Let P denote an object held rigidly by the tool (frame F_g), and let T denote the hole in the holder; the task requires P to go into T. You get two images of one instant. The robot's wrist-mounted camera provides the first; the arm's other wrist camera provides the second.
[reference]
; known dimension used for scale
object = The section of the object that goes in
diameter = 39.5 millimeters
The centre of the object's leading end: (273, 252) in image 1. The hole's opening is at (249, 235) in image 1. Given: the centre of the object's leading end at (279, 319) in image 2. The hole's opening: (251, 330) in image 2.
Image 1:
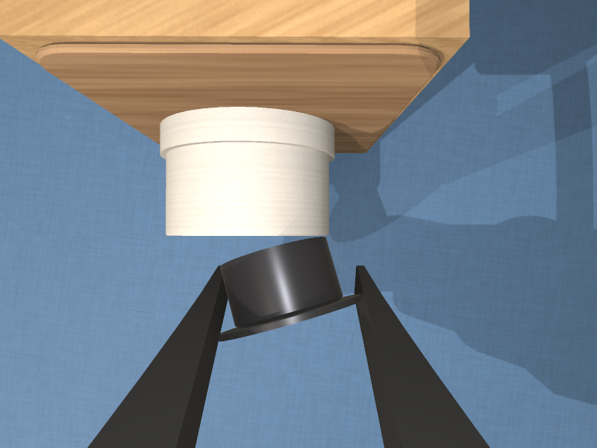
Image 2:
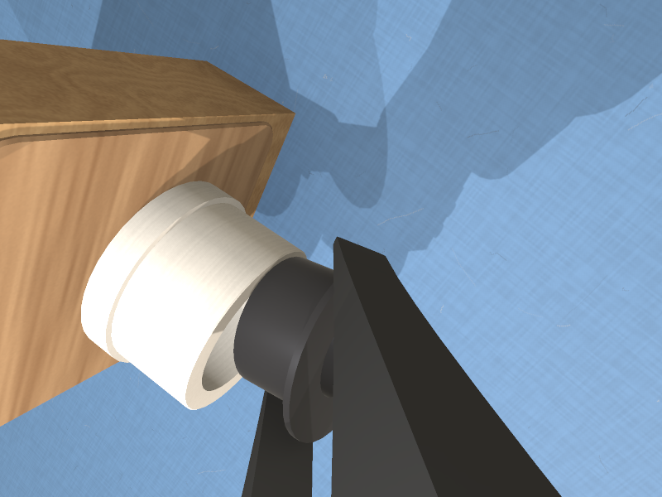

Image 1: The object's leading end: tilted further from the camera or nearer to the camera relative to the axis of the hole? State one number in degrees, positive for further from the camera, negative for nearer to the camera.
+9.0

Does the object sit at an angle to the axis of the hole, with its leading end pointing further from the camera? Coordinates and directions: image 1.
yes

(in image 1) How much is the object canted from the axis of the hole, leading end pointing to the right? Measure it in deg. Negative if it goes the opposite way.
-15.0

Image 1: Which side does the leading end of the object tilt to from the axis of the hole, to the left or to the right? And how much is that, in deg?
left, 15.0°
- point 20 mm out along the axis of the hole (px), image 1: (248, 290)
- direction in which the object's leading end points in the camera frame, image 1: [-0.27, -0.95, 0.15]
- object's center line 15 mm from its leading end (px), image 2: (320, 338)
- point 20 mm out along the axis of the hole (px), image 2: (303, 368)
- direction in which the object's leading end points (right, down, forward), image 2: [-0.83, -0.31, 0.46]
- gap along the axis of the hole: 6.3 mm
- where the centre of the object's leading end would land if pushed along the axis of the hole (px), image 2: (262, 307)
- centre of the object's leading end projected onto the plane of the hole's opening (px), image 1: (273, 235)

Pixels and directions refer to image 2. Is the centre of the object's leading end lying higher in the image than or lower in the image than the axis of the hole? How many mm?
higher, 7.4 mm
